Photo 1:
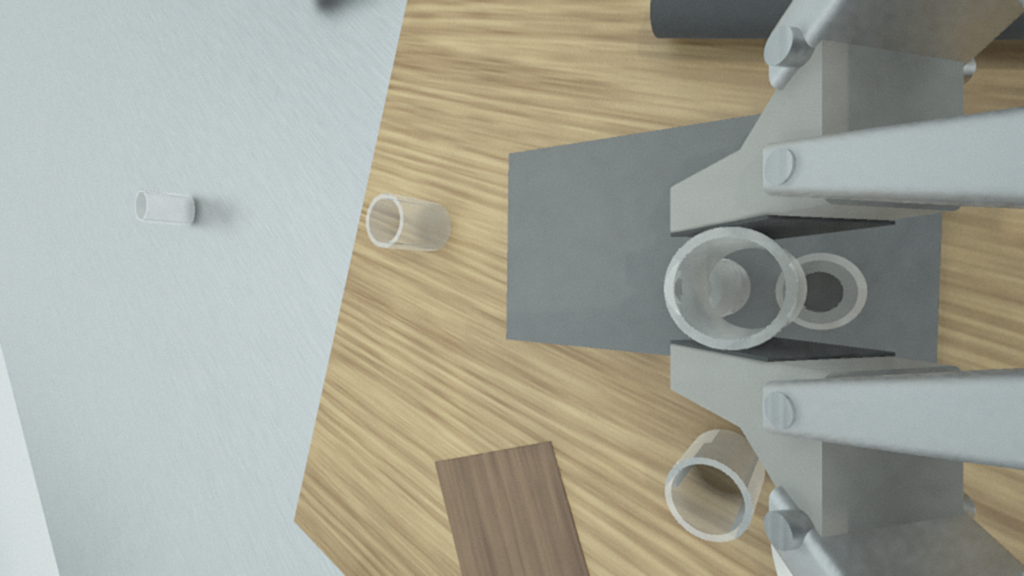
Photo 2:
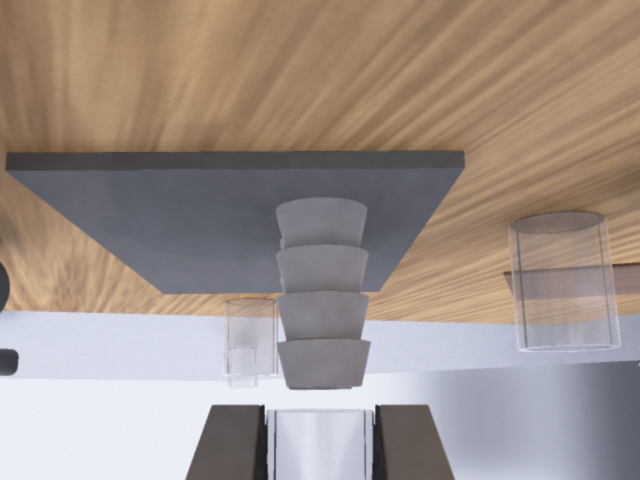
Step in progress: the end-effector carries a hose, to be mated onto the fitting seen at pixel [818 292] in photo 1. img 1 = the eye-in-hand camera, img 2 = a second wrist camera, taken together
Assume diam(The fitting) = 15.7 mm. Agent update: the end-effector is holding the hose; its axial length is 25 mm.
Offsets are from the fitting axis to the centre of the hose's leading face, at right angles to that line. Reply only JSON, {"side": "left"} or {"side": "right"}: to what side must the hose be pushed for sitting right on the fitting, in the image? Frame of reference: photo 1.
{"side": "right"}

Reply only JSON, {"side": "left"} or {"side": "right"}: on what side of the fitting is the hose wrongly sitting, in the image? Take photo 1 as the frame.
{"side": "left"}

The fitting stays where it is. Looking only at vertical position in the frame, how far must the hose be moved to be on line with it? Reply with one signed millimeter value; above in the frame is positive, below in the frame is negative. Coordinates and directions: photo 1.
-0.7 mm
